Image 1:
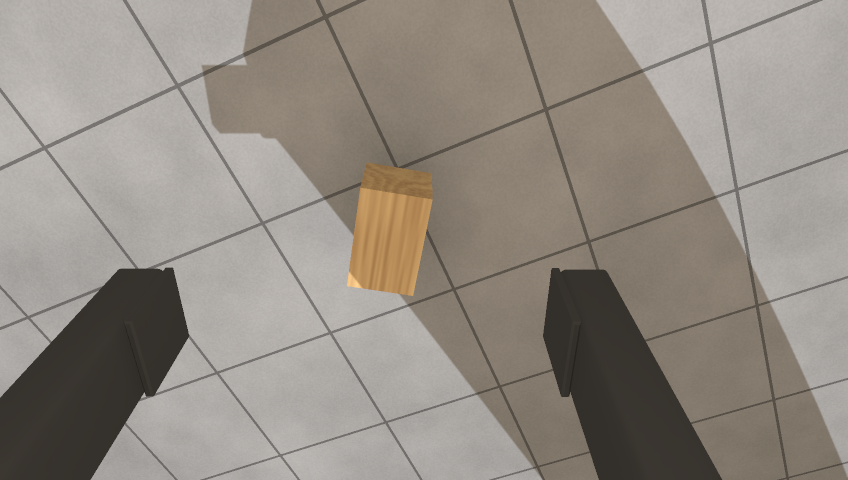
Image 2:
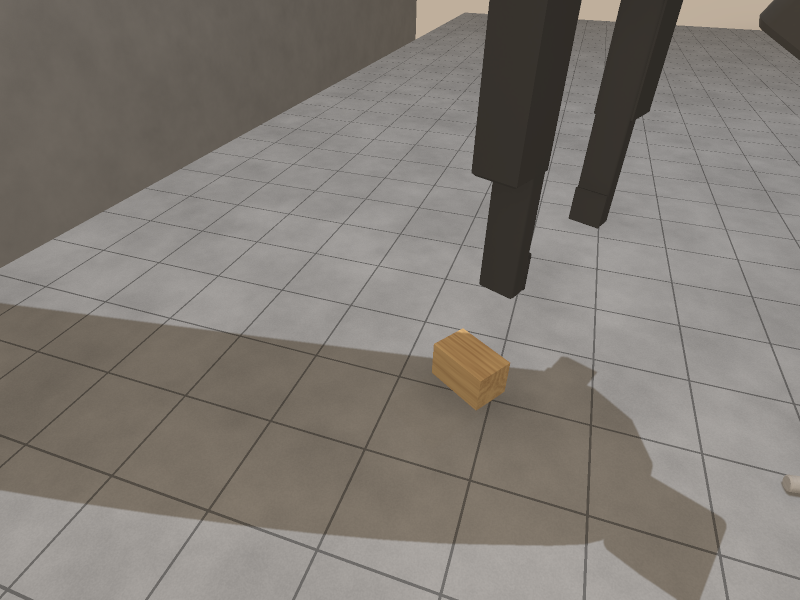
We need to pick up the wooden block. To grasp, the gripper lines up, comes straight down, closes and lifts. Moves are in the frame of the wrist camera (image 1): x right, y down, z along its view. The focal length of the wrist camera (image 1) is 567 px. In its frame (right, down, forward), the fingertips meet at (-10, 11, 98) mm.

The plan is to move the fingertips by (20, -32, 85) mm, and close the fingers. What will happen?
It slips out as the fingers close.

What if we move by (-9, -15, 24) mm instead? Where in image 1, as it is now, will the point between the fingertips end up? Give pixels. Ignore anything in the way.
(336, 219)

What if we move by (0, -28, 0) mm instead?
(364, 141)

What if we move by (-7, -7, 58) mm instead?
(361, 252)

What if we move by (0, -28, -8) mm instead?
(359, 134)

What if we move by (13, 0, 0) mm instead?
(439, 302)

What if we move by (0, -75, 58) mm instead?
(386, 8)

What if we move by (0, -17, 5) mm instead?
(367, 204)

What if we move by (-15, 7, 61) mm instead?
(334, 301)
